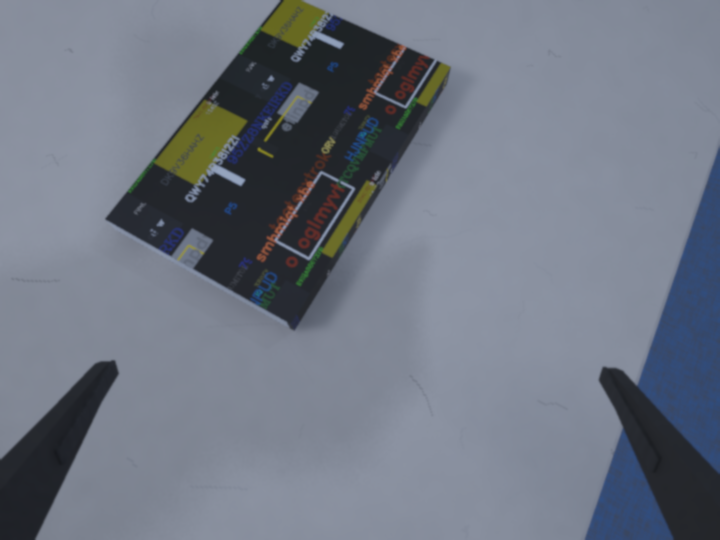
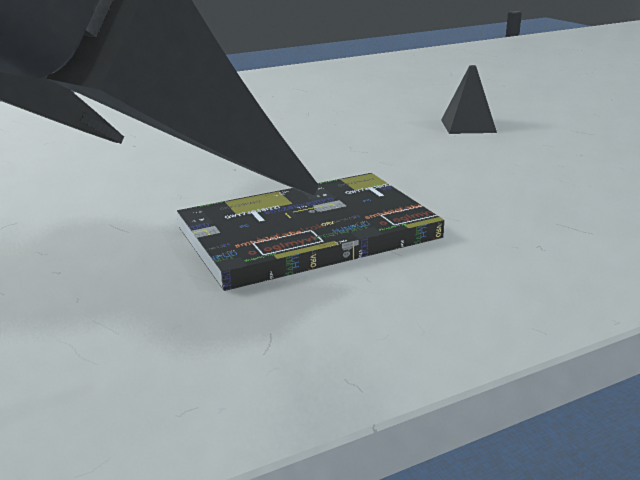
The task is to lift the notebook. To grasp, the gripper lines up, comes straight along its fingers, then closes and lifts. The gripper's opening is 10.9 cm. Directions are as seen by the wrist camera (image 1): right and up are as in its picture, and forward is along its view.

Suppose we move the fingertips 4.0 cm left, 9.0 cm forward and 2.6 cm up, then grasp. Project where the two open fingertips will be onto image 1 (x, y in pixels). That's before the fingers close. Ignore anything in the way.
(123, 260) and (395, 264)

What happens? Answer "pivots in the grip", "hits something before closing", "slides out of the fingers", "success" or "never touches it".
slides out of the fingers

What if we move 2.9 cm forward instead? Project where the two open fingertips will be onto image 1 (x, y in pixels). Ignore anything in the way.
(165, 347) and (552, 352)

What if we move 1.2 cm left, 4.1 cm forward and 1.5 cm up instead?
(141, 292) and (497, 297)

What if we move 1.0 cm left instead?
(75, 366) and (557, 373)
